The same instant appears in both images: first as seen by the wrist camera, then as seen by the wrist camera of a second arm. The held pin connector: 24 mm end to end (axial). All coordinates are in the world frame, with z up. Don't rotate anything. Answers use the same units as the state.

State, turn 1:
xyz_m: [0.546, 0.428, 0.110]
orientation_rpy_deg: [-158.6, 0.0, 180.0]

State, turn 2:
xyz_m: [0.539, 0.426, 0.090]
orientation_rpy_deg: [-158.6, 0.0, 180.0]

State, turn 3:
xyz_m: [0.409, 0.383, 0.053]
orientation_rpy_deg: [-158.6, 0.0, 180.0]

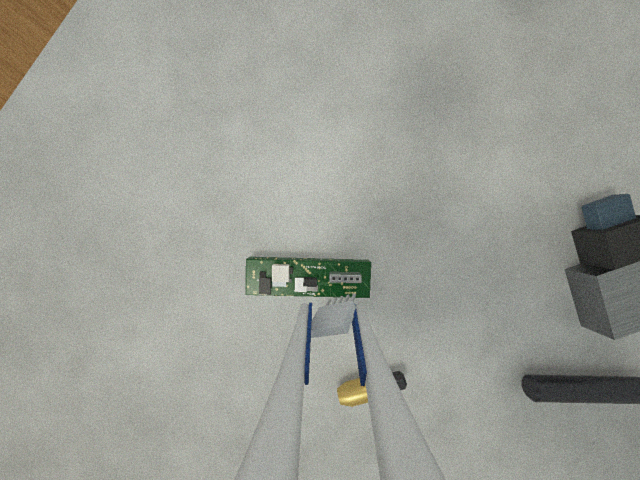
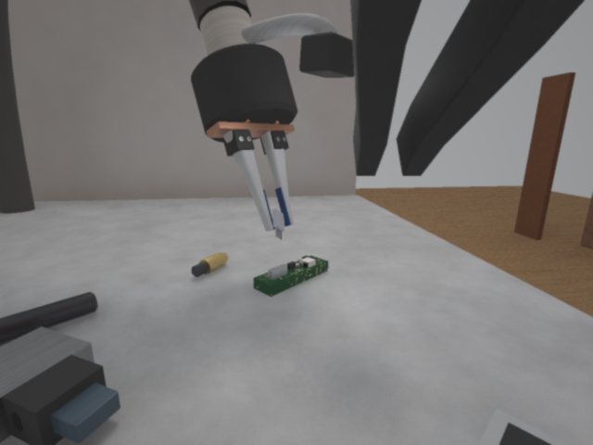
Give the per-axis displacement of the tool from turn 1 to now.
[-0.137, -0.045, -0.057]
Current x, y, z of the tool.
[0.409, 0.383, 0.053]
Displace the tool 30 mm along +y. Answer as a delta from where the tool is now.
[0.000, 0.030, 0.000]
